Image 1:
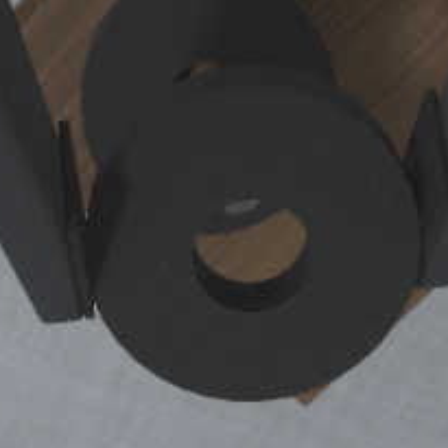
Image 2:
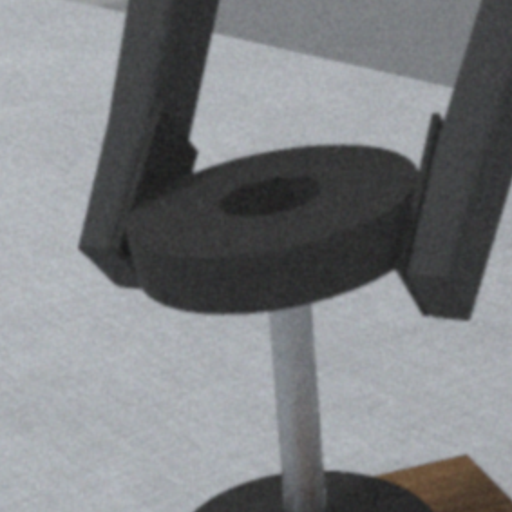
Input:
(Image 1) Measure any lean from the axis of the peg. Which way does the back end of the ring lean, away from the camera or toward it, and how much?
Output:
Away from the camera, 2 degrees.

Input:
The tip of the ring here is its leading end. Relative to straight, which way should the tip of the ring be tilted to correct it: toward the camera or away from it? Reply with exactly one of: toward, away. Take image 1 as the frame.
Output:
away

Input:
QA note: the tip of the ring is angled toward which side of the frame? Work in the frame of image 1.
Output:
Right

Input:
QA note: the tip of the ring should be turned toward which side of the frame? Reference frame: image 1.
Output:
Left

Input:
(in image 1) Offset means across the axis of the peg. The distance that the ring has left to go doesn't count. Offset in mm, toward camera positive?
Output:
-3 mm
